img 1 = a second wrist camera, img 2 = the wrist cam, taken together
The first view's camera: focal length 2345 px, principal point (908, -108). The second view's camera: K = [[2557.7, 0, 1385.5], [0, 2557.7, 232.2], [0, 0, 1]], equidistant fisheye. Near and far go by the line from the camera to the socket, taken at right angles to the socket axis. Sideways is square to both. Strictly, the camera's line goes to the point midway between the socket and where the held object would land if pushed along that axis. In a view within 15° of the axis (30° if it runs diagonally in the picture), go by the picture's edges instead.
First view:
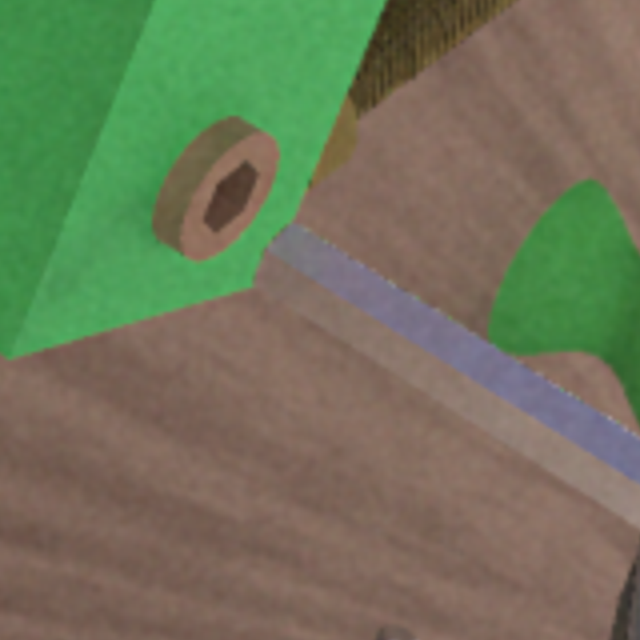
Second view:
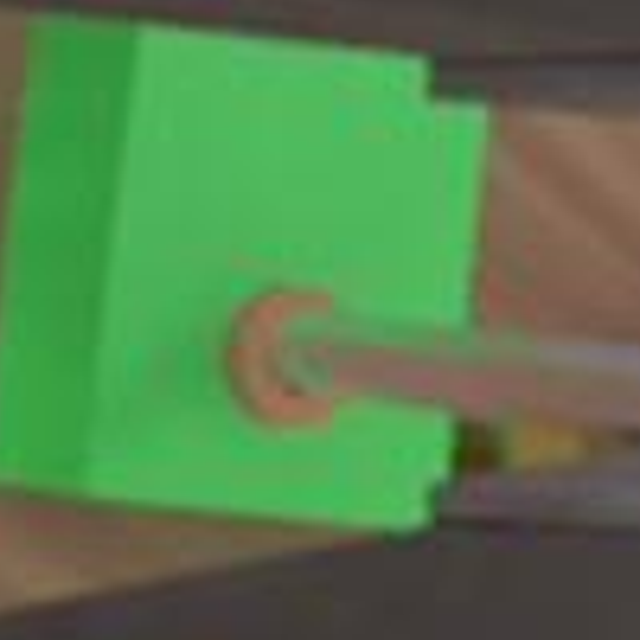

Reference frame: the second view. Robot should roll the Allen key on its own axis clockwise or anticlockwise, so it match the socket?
clockwise
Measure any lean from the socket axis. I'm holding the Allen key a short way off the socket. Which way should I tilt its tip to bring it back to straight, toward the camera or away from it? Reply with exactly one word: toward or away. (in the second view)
away
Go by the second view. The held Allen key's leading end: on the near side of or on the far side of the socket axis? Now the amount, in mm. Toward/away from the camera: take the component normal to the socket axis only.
Near side, 4 mm
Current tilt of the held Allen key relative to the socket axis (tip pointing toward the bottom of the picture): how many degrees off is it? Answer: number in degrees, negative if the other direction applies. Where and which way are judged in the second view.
-3
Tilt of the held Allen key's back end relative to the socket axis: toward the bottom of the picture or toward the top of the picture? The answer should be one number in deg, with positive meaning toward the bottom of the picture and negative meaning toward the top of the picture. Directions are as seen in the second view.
3
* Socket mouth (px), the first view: (231, 197)
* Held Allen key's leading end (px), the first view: (275, 253)
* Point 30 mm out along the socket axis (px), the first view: (580, 406)
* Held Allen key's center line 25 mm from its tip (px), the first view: (580, 444)
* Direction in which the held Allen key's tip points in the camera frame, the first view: [-0.86, -0.47, 0.20]
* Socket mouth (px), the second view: (301, 356)
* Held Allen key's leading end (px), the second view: (299, 349)
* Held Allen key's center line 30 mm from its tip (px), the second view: (585, 388)
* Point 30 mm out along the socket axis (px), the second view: (552, 368)
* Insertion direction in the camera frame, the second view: [-0.82, 0.01, 0.57]
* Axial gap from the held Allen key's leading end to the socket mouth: 7 mm
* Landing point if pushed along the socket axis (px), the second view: (247, 347)
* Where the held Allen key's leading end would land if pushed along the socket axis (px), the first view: (194, 204)
